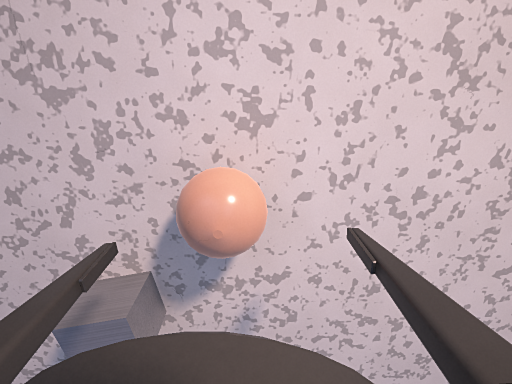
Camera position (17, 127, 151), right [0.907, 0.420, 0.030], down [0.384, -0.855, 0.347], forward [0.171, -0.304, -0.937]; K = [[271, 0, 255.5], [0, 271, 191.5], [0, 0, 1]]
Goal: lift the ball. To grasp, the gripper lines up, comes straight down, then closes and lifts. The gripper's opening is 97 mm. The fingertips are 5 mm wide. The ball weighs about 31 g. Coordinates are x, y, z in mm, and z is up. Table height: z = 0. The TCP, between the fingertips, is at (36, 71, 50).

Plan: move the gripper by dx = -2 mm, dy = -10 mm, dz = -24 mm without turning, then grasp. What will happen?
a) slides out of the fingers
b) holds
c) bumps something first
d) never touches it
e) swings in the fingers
b

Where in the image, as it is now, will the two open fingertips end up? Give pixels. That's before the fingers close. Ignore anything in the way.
(129, 236) and (317, 225)

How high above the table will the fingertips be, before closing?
27 mm
